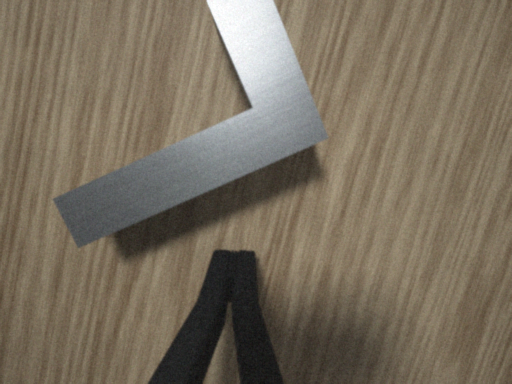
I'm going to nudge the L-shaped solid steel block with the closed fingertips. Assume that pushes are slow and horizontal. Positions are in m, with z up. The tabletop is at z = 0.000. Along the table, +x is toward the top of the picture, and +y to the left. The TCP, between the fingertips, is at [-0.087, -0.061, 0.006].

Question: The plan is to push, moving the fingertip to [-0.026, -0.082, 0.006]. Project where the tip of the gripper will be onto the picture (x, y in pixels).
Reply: [279, 134]

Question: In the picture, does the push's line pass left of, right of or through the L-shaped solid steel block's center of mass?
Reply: Right of it

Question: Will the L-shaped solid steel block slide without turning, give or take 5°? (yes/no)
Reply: no
